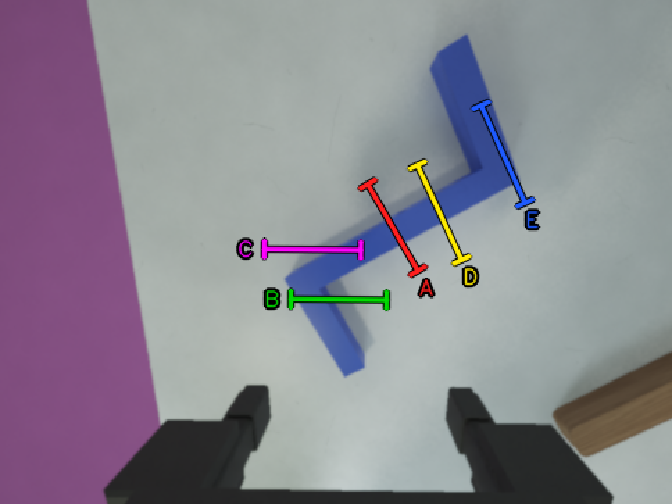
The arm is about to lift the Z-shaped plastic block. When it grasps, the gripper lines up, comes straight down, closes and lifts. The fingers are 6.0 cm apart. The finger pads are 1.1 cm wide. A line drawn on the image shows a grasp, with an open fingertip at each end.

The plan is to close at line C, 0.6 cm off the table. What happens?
A finger hits the Z-shaped plastic block on the way in.
